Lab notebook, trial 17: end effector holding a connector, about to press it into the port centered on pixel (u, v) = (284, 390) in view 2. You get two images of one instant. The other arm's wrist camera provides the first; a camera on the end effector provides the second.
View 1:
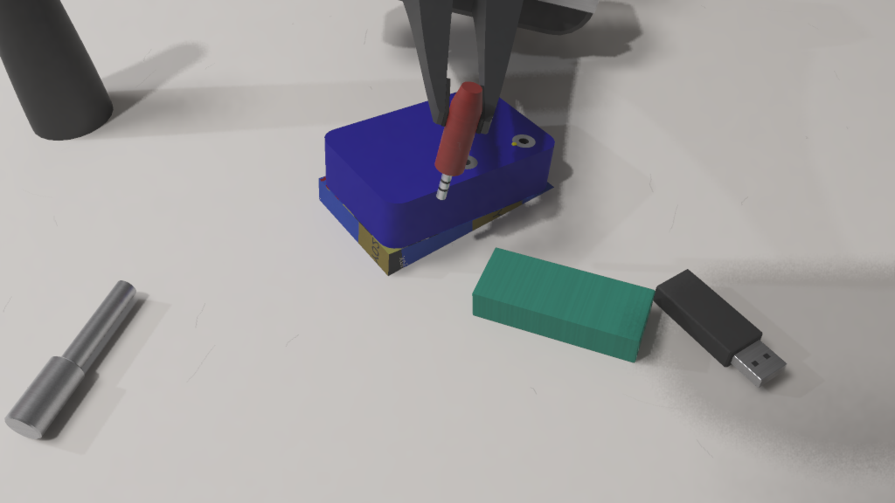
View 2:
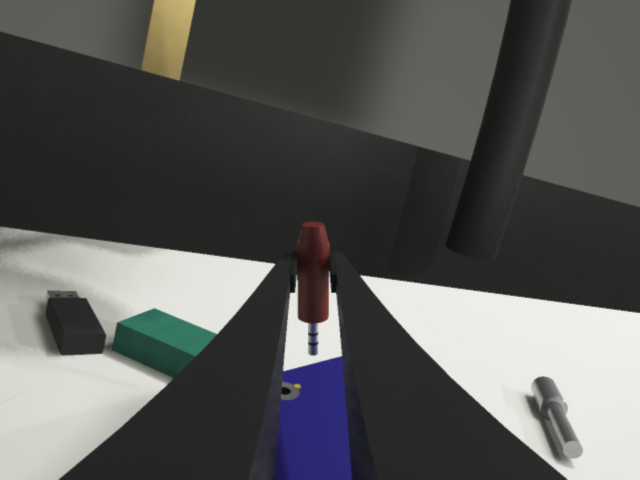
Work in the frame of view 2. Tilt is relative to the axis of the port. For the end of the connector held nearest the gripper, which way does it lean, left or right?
left
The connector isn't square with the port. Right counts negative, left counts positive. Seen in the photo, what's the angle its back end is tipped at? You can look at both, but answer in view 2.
8°
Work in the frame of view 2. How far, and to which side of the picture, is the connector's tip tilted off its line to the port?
8° to the right
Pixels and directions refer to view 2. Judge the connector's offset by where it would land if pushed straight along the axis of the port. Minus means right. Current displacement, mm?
-7.3 mm
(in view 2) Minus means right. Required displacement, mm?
7.3 mm
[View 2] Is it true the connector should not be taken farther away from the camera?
Yes
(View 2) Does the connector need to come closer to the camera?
Yes.
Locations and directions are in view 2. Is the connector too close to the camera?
No.
